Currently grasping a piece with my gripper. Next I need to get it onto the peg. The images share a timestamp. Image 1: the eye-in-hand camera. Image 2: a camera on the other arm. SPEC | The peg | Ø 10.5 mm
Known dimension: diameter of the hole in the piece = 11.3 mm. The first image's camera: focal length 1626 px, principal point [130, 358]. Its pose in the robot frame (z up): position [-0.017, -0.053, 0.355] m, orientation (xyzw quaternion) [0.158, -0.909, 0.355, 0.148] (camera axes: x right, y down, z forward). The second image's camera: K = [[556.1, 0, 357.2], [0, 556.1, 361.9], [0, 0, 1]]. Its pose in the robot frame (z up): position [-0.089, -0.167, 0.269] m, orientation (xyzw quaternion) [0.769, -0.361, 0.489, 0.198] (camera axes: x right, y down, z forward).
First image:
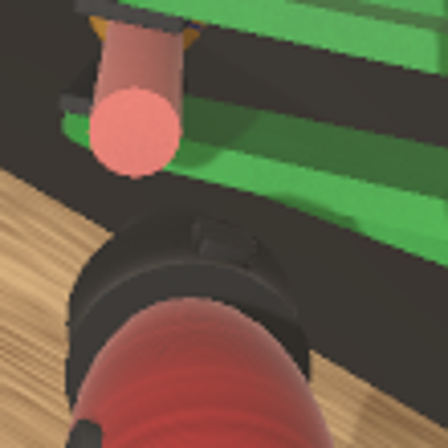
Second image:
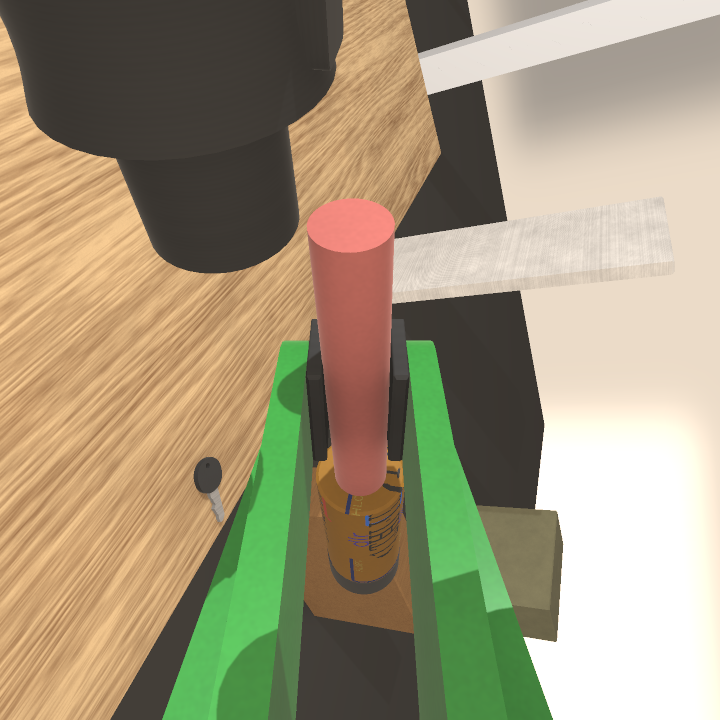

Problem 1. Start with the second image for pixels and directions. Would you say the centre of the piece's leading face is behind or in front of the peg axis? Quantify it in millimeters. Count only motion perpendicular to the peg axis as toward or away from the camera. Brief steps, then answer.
The second image: leading end at [225, 222], peg at [350, 224]
The first image: leading end at [174, 264], peg at [134, 132]
Let g be the gap along the axis, d the offset away from the second image's camera, and s the offset to the right in the second image
s ≈ -13.6 mm
In the second image it looks 0.6 mm out along the axis: 0.8 g + 0.59 d + 0.07 s = 0.6
In the first image it looks 6.2 mm across the axis (right is positive): -1.0 d - 0.09 s = 6.2
Solving: g = 5.6 mm, d = -5.0 mm
Final answer: 5.0 mm in front
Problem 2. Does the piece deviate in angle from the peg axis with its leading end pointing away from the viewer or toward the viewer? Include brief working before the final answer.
Leading end at [225, 222]
10 mm back along its center line: [201, 133]
If it were straight, that would be at [202, 129]
The difference has a component of 3.2 px toward the viewer
At about 5.63 px/mm, that's 3.2 / 5.63 = 0.6 mm
Its rear end leans asin(0.6 / 10) = 3° that way, so its leading end points away from the viewer
Final answer: Away
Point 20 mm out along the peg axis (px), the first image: [127, 194]
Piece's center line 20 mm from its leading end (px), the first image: [183, 340]
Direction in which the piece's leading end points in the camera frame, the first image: [-0.02, -0.45, 0.89]
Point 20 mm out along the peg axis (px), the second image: [343, 41]
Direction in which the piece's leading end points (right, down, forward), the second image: [0.02, 0.59, 0.81]
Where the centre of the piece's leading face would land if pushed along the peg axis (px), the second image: [236, 265]
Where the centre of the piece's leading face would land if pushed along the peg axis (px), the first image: [175, 245]
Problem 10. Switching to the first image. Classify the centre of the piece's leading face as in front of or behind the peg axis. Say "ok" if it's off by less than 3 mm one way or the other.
Behind
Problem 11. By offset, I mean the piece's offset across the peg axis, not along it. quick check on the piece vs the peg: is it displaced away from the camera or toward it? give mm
away from the camera, 13.4 mm
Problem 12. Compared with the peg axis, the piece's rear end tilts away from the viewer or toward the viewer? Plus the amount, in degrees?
0 degrees
